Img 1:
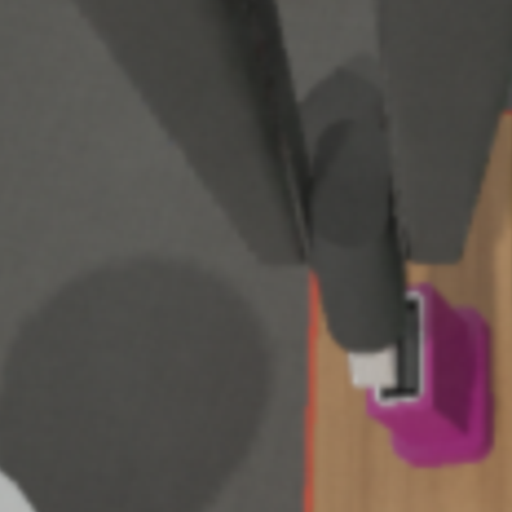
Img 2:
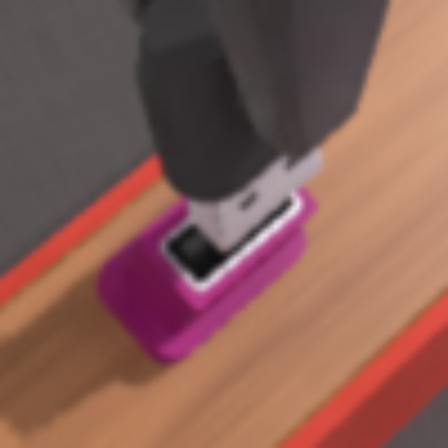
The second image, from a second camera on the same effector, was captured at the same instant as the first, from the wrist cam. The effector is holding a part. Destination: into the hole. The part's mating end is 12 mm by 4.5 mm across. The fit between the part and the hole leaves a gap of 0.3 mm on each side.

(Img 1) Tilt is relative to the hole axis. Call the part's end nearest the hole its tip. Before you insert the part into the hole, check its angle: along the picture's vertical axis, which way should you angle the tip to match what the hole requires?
Up

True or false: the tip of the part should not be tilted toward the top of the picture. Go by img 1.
False

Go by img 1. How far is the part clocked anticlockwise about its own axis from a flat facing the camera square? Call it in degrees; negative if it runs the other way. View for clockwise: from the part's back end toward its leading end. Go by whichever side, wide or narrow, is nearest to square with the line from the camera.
-10

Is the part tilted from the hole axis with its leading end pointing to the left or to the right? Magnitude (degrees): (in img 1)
Left, 18 deg

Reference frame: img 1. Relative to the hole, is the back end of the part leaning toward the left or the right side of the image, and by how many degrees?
Toward the right side, 18 degrees

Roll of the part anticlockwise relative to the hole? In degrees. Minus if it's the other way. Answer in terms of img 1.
0
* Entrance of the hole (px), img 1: [399, 348]
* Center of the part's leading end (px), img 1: [376, 338]
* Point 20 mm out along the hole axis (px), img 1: [329, 285]
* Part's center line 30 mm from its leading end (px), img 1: [353, 194]
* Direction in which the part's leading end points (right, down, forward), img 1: [0.01, 0.42, 0.91]
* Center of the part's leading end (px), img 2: [257, 193]
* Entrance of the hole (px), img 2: [231, 224]
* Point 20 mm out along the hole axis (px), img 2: [279, 161]
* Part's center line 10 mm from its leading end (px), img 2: [249, 141]
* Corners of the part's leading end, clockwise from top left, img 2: [190, 221], [289, 135], [324, 167], [225, 254]
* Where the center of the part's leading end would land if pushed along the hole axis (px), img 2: [241, 215]
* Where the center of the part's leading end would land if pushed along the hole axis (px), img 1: [399, 359]

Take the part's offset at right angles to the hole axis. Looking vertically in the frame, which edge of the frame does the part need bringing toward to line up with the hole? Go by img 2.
The bottom edge

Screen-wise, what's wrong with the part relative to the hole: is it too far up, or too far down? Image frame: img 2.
It's too far up on the screen.
